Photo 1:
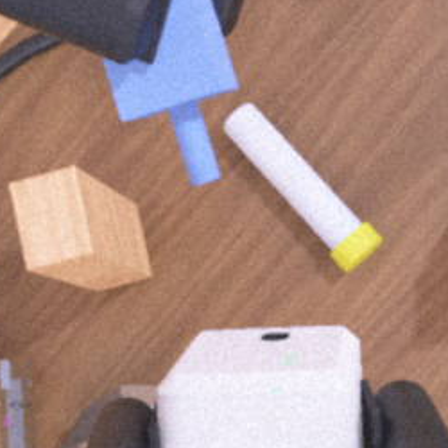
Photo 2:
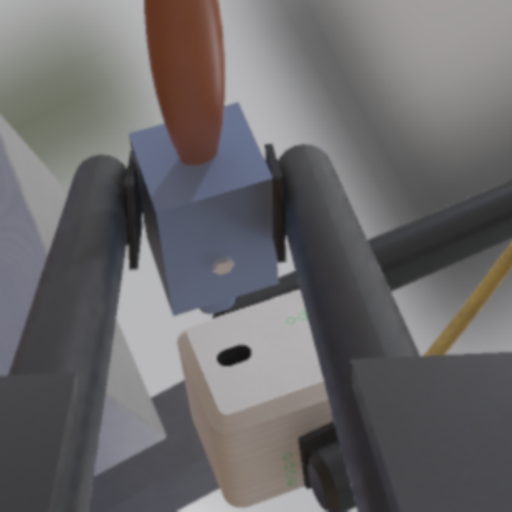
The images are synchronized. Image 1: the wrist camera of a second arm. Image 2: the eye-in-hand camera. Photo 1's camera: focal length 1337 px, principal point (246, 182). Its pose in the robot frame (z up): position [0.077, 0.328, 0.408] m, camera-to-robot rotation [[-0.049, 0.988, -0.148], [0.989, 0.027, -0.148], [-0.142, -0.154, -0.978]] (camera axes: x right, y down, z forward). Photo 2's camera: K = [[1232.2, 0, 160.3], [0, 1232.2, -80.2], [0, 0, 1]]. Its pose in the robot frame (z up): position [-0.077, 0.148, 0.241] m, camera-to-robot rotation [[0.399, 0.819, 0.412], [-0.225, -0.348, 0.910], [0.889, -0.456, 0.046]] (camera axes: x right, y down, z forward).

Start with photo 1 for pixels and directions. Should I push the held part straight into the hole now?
Not yet. Swing the held part's rear end 14° right and 2° closer to the camera, pivoting on its tip. Move the held part 8 mm right and 4 mm closer to the camera. Then push it straight in.
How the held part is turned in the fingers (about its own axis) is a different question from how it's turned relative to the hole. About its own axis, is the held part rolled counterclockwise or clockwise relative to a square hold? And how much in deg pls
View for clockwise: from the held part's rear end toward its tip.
counterclockwise, 15°
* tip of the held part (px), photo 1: (206, 181)
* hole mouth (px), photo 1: (275, 336)
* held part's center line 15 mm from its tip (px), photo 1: (173, 75)
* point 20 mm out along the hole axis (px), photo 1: (266, 188)
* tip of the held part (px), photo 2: (216, 301)
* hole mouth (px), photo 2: (234, 355)
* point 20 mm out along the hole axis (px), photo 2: (218, 264)
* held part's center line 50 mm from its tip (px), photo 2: (190, 80)
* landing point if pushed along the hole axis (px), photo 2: (233, 399)
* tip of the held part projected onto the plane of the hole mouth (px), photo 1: (216, 334)
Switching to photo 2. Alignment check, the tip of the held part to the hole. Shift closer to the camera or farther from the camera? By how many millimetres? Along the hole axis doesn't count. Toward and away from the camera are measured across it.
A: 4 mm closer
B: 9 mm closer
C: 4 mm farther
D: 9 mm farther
D
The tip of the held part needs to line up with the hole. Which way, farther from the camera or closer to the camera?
farther
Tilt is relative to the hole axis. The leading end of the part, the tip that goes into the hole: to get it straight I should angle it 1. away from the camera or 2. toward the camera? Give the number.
2
